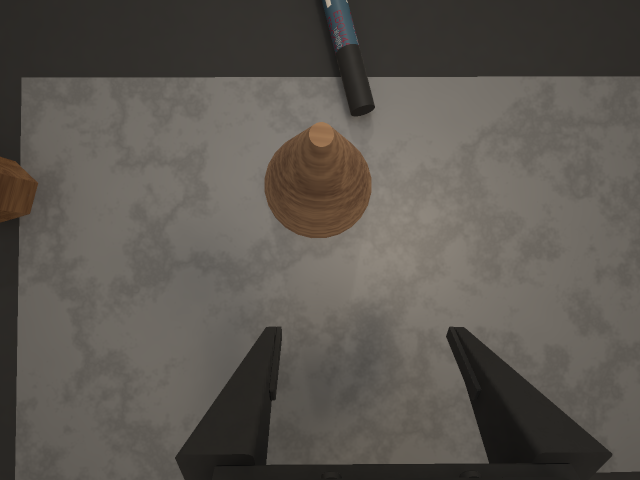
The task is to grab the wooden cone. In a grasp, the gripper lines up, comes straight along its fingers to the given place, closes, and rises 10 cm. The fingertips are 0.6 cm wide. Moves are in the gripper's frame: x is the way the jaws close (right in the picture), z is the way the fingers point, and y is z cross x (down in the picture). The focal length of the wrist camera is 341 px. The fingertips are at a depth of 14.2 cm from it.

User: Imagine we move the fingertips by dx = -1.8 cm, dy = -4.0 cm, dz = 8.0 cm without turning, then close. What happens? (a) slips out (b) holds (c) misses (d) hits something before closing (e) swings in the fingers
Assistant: b
